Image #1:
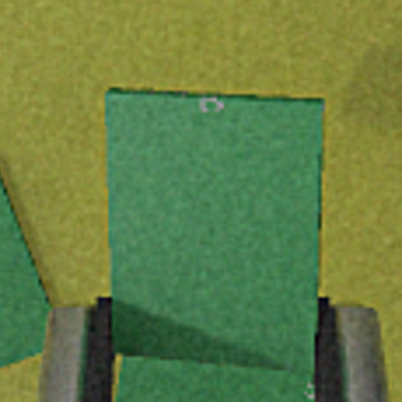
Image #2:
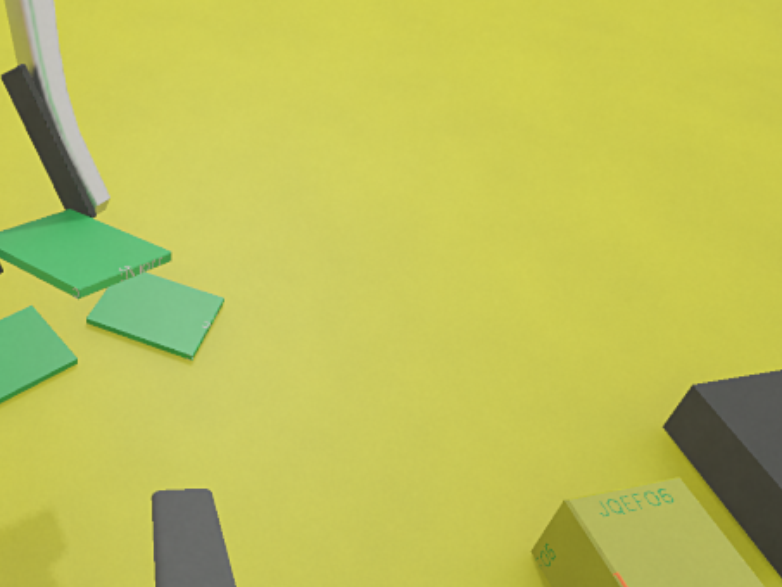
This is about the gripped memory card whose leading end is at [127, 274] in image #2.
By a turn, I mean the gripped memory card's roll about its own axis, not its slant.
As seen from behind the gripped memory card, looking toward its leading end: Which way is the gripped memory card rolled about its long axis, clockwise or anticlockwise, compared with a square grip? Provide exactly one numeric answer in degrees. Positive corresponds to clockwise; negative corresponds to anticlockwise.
-11.9
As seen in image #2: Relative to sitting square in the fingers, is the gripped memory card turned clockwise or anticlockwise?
Clockwise
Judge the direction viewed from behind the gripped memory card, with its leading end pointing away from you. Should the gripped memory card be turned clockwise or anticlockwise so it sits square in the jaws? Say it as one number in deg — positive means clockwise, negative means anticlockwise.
+11.9
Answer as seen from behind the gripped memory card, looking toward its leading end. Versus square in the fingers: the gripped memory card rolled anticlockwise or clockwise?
Anticlockwise
